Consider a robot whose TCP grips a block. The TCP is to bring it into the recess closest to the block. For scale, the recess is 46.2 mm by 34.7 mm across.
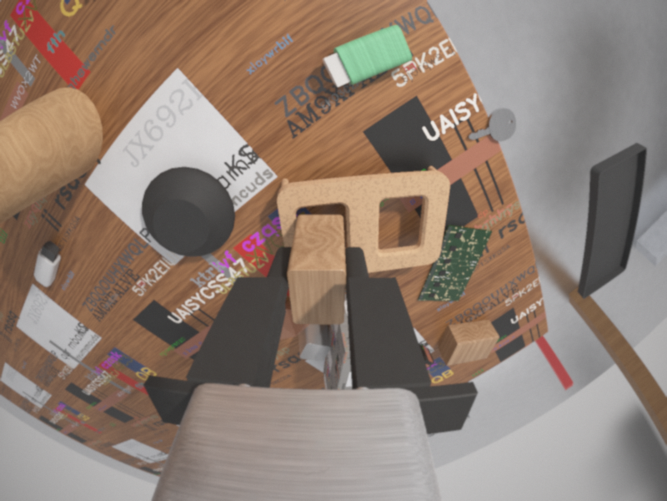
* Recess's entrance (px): (323,236)
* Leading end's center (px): (320,241)
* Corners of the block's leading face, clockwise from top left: (297,214), (343,214), (342,264), (300,264)
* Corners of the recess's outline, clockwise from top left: (294,209), (346,204), (348,259), (302,264)
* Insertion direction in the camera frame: [-0.13, -0.57, 0.81]
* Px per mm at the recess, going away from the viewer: 1.2
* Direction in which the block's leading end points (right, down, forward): [0.00, -0.58, 0.81]
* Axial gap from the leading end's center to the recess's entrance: 4 mm
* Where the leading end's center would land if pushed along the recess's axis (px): (320,238)
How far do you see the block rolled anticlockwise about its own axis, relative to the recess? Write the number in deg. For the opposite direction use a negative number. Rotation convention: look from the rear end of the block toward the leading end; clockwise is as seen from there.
-3.1
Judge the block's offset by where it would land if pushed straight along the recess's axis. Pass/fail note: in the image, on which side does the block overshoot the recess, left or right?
Left
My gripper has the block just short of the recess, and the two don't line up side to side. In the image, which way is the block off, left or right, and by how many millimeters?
Left, 2 mm
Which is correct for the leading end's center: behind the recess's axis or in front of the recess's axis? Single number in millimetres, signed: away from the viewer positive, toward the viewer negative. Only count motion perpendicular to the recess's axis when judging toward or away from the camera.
+1
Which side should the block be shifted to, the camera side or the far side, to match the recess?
The camera side, 1 mm.
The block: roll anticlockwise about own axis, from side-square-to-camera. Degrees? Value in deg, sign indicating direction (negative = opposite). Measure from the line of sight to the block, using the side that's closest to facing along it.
+4.1
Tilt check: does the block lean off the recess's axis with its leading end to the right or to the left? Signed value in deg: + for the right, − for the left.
+7.4
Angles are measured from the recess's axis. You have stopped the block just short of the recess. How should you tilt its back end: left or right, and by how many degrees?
Right, 7.4°
